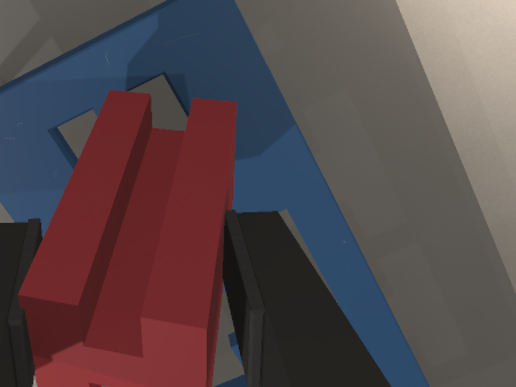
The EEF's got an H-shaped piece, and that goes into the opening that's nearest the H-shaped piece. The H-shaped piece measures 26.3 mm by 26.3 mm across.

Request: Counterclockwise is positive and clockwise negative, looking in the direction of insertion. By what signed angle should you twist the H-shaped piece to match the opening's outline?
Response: +26.3°

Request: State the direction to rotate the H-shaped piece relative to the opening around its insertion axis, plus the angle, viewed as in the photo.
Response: counterclockwise, 26.3°

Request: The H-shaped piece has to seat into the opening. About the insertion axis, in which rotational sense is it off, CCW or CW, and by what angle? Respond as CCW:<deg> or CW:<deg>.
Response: CW:26.3

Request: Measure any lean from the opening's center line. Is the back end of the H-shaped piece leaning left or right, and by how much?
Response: Left, 15.6°

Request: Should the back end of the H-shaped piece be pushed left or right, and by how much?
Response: Right, 15.6°

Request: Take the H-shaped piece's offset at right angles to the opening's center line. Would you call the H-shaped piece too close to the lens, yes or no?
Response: Yes

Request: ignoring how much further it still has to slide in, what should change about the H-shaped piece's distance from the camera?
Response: make it farther

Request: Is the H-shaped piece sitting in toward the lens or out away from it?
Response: in

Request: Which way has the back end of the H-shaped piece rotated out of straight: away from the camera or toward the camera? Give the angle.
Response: Away from the camera, 7.8°

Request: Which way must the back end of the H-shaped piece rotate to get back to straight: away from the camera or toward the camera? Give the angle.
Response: Toward the camera, 7.8°

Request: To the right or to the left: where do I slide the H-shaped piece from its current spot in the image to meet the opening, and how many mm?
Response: To the left, 8.1 mm

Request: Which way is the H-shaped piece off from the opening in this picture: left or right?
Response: right

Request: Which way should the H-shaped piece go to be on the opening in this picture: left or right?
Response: left
